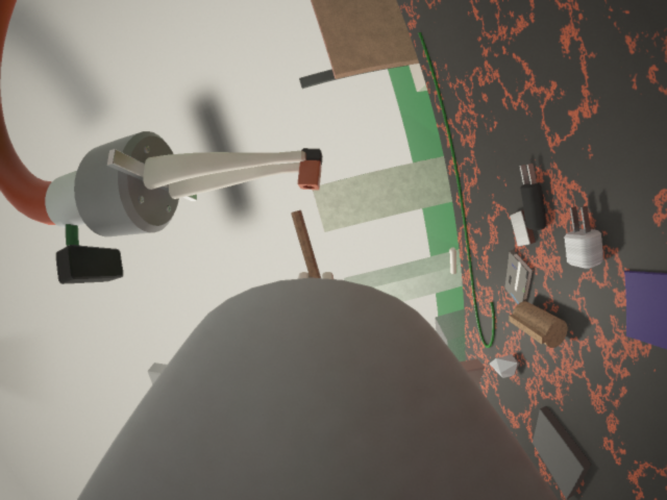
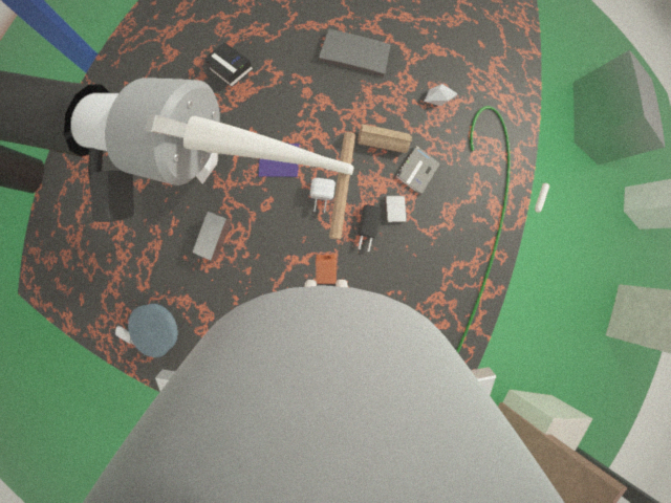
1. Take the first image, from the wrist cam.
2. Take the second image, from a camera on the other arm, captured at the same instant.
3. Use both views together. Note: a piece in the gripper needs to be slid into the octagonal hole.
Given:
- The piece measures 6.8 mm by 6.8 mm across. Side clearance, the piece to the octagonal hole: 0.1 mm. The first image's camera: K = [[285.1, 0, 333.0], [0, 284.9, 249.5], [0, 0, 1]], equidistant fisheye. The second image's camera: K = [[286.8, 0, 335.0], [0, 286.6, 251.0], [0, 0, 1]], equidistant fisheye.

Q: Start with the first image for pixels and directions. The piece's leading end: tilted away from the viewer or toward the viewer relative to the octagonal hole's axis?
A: toward

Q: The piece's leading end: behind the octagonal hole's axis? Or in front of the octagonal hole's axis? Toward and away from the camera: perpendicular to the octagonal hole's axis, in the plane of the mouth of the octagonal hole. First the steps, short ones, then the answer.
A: The first image: leading end at [296, 211], octagonal hole at [308, 187]
The second image: leading end at [334, 238], octagonal hole at [325, 257]
Let g be the gap along the axis, d the offset away from the first image's camera, and s the offset to the right in the first image
s ≈ -6.1 mm
In the first image it looks 15.7 mm out along the axis: 0.97 g + 0.26 d = 15.7
In the second image it looks 5.5 mm across the axis (right is positive): 0.98 d + 0.19 s = 5.5
Solving: g = 14.4 mm, d = 6.8 mm
Final answer: behind

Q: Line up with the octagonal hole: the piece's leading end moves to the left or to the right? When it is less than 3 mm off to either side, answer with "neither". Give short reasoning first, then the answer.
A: Leading end at [296, 211], octagonal hole at [308, 187]
Gap along the axis ≈ 14.4 mm
Pushed straight in, it lands at [298, 189]
Its miss has a component of 9.9 px to the left
Scale that way ≈ 1.61 px/mm
Offset = 9.9 / 1.61 = 6.1 mm
Final answer: right

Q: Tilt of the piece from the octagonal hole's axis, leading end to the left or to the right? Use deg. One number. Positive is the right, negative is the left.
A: -22

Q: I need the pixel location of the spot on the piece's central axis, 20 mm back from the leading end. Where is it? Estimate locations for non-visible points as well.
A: [304, 242]

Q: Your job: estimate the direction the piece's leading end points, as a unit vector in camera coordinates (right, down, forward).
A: [-0.28, -0.96, -0.08]

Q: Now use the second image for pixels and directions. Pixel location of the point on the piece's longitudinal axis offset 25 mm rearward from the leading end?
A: [340, 197]

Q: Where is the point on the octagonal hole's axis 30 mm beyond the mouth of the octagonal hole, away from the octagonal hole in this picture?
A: [325, 210]

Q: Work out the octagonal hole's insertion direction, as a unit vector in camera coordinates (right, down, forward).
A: [0.00, 0.95, 0.32]

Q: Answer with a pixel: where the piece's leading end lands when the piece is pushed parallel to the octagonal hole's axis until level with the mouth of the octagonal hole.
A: [334, 261]

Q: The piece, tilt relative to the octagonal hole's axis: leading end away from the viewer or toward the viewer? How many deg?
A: toward, 21°

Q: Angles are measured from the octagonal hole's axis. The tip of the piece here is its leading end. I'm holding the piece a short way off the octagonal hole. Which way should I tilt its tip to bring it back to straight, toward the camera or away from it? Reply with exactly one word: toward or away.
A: away

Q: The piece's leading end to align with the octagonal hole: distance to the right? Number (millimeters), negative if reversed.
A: -5.6

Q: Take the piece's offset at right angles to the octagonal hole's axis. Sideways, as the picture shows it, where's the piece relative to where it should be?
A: Too far right

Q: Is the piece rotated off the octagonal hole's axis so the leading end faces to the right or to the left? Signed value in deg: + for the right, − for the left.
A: -8

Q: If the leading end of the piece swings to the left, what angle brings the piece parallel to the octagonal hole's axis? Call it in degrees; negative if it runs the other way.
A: -8
